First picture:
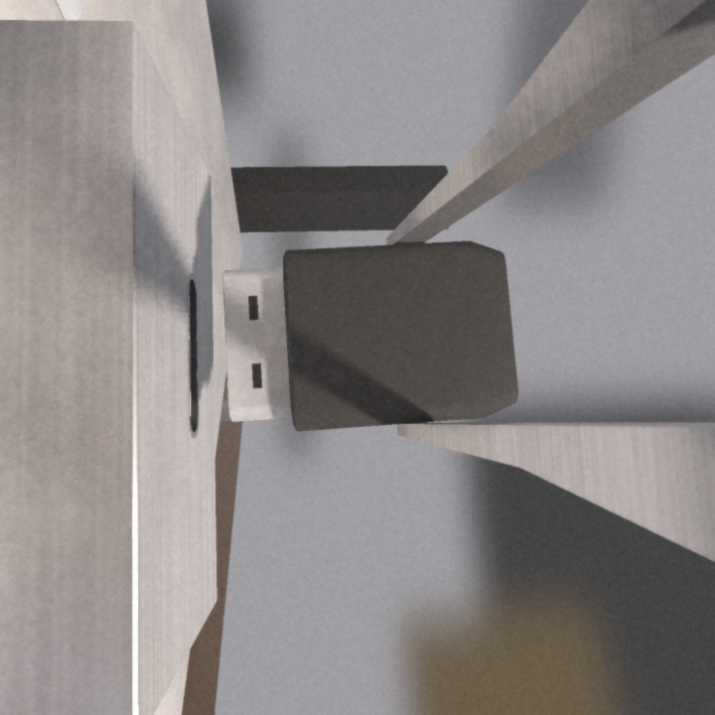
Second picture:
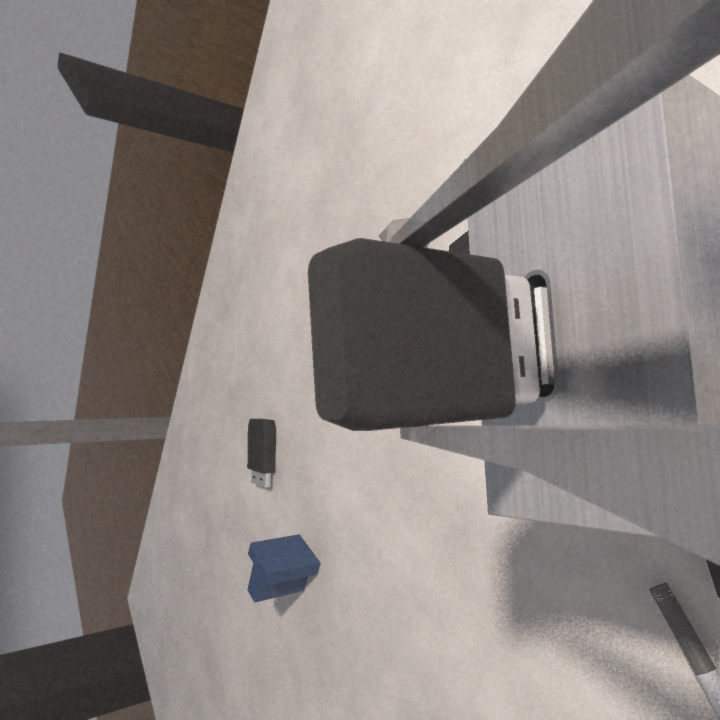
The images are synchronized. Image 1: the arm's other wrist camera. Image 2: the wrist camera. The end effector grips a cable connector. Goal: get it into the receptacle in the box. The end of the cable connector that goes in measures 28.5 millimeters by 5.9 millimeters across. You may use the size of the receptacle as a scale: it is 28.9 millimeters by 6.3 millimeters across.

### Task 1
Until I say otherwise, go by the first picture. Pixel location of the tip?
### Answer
[228, 345]

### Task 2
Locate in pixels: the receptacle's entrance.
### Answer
[193, 354]

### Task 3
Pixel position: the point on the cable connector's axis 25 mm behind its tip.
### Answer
[360, 337]

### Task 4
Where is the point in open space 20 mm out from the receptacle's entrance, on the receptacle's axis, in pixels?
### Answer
[300, 351]

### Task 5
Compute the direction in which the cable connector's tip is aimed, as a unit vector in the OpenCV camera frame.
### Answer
[-1.00, 0.06, -0.06]

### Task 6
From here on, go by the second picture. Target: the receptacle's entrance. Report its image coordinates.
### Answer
[539, 335]

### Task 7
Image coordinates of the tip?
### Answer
[524, 339]

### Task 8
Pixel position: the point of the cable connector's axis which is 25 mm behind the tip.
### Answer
[444, 337]

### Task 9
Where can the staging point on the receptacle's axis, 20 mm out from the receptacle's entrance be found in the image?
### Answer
[480, 330]

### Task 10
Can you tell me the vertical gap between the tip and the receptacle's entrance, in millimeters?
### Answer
6.6

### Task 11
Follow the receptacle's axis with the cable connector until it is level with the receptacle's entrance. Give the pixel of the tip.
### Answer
[542, 341]

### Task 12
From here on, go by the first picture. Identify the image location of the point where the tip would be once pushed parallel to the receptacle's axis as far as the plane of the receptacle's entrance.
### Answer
[192, 346]

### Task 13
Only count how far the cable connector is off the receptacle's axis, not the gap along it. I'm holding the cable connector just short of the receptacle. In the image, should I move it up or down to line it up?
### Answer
down

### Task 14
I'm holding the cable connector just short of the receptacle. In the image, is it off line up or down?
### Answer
up

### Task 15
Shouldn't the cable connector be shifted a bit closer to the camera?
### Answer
No

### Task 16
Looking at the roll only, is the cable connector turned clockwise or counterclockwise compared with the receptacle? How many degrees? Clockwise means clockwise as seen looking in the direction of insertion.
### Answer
1° clockwise
